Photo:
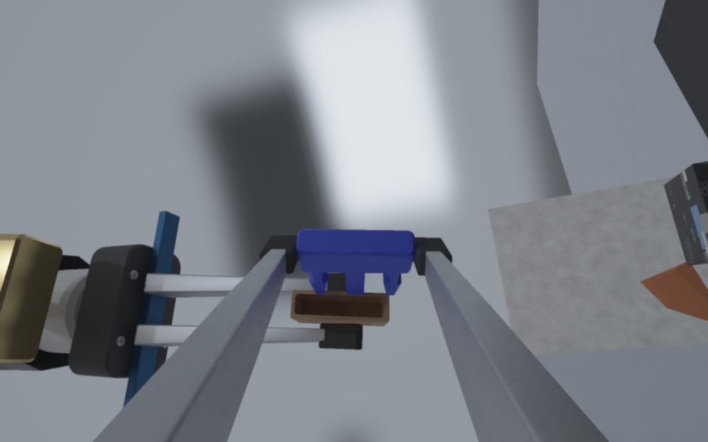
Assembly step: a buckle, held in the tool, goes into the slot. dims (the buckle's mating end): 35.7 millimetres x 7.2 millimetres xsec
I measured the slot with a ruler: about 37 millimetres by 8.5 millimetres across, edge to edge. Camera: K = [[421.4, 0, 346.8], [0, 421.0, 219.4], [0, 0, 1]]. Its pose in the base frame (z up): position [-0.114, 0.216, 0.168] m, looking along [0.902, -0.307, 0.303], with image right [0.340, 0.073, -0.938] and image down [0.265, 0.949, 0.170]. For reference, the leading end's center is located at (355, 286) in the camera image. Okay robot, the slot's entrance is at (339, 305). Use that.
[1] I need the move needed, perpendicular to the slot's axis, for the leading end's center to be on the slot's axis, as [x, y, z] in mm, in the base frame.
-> [-2.2, 7.0, 6.4]

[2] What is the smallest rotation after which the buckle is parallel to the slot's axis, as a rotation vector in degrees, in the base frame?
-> [5, 2, -13]

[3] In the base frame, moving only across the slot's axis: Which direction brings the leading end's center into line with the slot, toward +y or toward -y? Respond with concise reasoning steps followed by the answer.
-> Move to the right ≈ -6.3 mm, along [0.32, 0.07, -0.94]
Move toward the bottom of the picture ≈ 7.5 mm, along [-0.02, 1.00, 0.07]
y: -6.3 × 0.07 + 7.5 × 1.0 = 7.1 mm
So: +y

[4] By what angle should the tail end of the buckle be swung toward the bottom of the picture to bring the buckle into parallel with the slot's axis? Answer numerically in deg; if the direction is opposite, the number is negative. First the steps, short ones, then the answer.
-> Leading end at (355, 286)
30 mm back along its center line: (355, 252)
If it were straight, that would be at (354, 273)
The difference has a component of 21.0 px toward the top of the picture
At about 2.84 px/mm, that's 21.0 / 2.84 = 7.4 mm
Its tail end leans asin(7.4 / 30) = 14° that way, so its leading end points toward the bottom of the picture
So: 14

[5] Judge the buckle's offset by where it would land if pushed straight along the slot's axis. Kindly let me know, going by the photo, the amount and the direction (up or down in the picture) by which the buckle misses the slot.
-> Up, 7.5 mm

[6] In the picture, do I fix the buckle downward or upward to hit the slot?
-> Fix it downward in the picture.

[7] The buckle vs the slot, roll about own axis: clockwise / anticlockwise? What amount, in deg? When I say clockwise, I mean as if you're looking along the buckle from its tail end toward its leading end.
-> 1° anticlockwise

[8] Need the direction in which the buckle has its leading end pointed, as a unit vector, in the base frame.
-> [0.91, 0.25, 0.34]

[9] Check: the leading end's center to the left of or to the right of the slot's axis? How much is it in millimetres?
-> 6.3 mm right

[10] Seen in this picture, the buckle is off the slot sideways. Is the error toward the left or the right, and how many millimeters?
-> Toward the right, 6.3 mm

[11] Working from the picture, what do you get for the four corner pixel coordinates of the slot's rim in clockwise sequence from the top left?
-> (295, 293), (385, 296), (385, 318), (293, 314)

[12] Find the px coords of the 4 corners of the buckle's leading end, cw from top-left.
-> (316, 278), (394, 279), (394, 295), (315, 294)

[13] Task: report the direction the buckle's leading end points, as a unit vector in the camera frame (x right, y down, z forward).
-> [0.01, 0.53, 0.85]

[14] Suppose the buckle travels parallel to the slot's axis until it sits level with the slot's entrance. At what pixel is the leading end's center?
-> (355, 287)

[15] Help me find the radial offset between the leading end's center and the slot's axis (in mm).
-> 9.8
